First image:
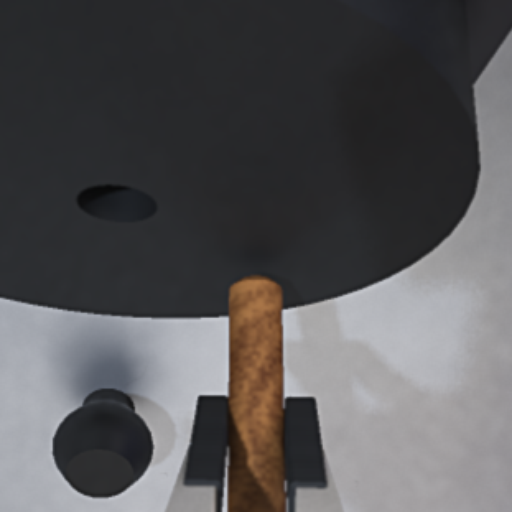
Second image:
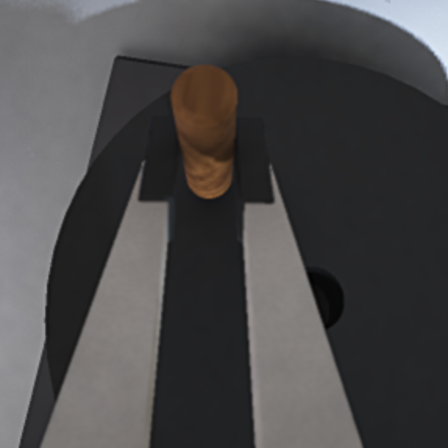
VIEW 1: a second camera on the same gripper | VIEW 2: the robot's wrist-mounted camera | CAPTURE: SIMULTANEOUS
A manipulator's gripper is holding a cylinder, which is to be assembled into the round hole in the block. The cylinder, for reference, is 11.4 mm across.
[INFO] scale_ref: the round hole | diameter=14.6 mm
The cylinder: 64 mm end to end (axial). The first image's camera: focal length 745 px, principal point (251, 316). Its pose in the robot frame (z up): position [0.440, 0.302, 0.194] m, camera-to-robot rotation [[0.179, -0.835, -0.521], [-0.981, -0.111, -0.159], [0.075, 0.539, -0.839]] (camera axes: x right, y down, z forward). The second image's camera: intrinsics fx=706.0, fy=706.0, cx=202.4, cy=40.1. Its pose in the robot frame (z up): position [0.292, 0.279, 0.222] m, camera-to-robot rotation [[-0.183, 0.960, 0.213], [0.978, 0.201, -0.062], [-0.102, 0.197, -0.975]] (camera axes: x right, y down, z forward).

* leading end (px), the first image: (255, 283)
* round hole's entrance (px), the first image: (117, 204)
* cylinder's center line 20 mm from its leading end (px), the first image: (256, 372)
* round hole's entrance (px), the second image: (313, 298)
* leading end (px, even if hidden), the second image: (209, 176)
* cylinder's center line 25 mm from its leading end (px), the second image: (207, 151)
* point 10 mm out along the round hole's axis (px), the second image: (320, 293)
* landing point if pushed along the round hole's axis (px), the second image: (209, 180)
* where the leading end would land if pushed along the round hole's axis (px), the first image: (255, 266)
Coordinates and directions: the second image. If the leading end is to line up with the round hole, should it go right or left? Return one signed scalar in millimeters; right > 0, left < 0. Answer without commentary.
24.9
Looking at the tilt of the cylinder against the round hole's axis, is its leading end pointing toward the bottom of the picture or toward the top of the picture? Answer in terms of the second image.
up
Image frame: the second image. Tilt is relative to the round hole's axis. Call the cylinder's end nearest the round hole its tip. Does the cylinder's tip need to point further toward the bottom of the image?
Yes
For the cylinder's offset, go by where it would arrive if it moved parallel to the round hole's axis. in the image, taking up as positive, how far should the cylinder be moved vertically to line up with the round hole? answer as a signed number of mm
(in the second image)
-28.5 mm
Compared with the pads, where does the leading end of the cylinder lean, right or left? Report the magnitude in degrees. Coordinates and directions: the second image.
1.2 degrees right
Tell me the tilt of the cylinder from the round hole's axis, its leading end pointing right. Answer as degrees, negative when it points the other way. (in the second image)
1.2
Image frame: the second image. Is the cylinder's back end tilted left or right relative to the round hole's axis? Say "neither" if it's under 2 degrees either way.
neither
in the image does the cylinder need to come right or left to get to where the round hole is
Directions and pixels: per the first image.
left
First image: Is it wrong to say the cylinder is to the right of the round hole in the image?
No
